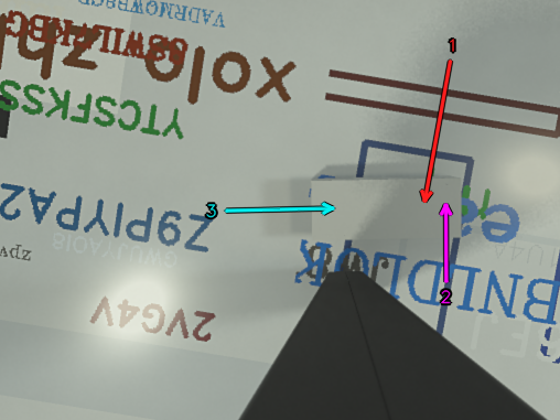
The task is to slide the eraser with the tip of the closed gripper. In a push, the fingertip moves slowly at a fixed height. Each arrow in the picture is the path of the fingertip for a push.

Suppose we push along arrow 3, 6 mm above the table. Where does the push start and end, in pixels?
From (226, 210) to (332, 208)

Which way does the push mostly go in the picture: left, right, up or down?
right

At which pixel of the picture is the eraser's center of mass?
(383, 206)

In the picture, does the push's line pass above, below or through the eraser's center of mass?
Through it

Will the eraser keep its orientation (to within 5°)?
Yes.
